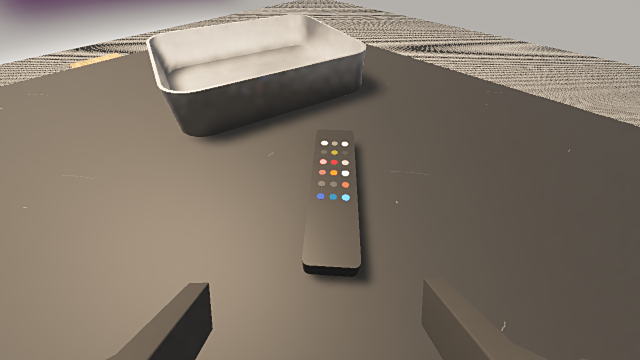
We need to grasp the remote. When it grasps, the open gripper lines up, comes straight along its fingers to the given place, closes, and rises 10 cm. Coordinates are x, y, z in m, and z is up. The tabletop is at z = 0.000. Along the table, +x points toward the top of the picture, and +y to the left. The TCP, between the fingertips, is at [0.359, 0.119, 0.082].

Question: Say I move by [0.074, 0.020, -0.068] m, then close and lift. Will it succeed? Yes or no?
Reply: No

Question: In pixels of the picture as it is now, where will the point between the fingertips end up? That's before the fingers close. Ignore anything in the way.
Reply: [294, 231]

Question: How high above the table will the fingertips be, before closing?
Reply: 0.014 m

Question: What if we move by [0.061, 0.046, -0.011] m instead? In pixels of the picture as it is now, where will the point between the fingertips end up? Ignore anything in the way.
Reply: [246, 205]

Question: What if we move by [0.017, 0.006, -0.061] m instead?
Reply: [308, 301]

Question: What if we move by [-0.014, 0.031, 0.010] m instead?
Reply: [231, 338]

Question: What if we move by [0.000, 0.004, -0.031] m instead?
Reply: [310, 320]
